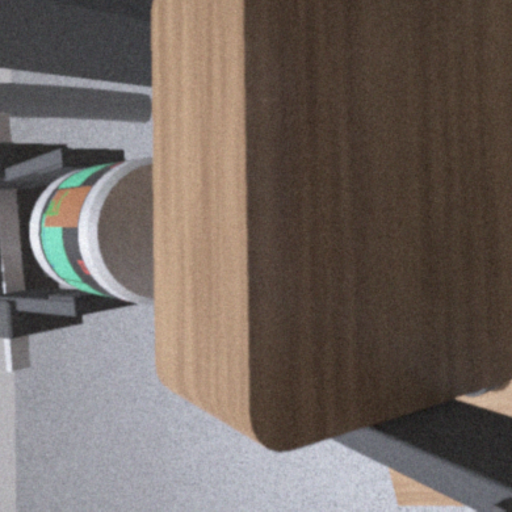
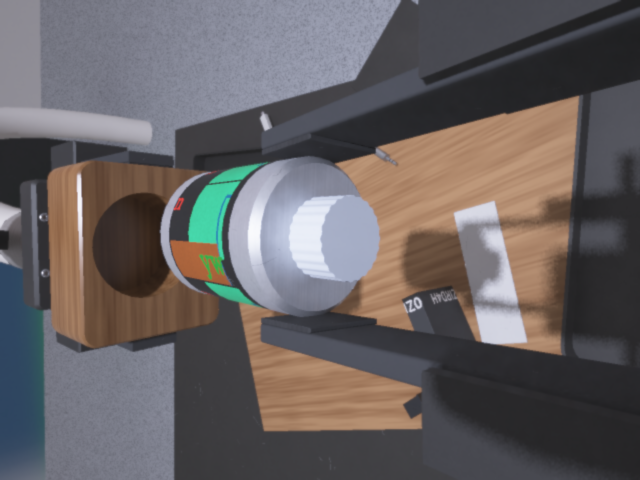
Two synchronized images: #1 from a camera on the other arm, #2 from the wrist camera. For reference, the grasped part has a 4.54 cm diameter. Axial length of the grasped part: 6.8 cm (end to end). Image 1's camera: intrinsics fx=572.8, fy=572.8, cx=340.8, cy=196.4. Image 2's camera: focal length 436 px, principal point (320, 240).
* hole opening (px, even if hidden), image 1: (282, 203)
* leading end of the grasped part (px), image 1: (166, 230)
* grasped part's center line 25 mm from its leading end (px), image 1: (130, 229)
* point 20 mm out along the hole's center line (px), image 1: (239, 204)
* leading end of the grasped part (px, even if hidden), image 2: (217, 233)
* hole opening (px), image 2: (147, 245)
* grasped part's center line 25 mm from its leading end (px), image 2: (256, 234)
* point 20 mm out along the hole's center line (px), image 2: (169, 246)
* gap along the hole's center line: 60.3 mm
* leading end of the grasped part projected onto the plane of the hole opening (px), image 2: (140, 231)
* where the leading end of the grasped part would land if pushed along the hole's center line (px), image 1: (269, 233)
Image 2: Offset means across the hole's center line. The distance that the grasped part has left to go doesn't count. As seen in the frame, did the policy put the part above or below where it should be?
Above
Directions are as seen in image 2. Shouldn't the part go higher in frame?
No
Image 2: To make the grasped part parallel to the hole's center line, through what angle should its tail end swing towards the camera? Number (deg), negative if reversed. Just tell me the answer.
-6
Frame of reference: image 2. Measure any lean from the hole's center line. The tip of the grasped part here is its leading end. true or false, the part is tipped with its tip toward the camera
false
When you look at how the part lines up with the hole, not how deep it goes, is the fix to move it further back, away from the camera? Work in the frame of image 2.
Yes
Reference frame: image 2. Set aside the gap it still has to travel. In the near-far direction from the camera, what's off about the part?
It's too near the camera.
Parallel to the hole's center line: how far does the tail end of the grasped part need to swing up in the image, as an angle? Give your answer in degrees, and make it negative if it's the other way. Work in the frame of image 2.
0
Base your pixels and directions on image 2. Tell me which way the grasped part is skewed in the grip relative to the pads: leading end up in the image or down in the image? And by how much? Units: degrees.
3° up
